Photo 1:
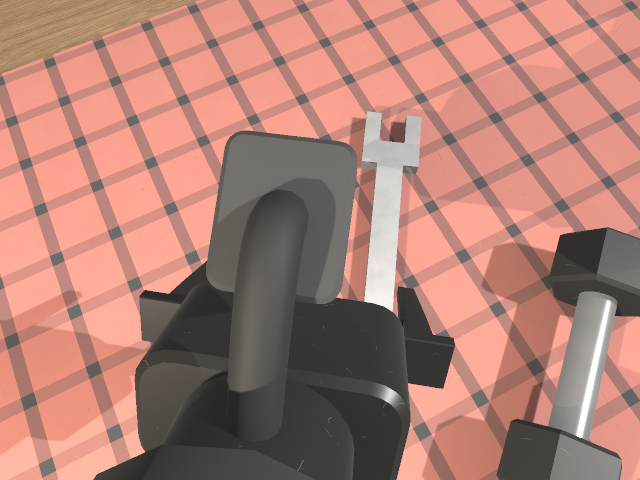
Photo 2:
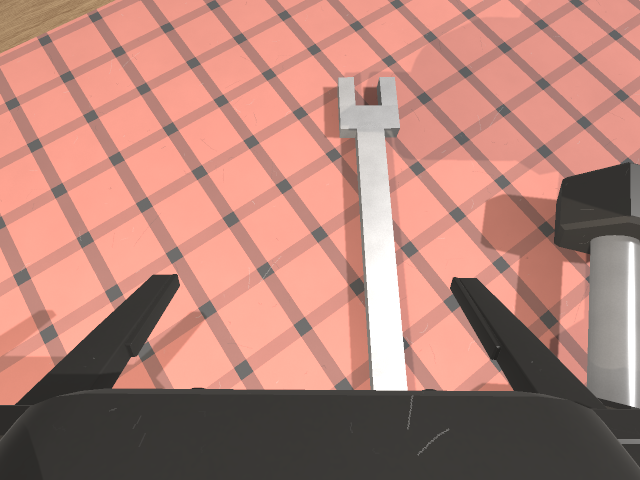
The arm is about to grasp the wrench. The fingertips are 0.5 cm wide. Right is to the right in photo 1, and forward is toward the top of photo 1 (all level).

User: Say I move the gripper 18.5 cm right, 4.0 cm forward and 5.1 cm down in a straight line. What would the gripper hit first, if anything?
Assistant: Nothing
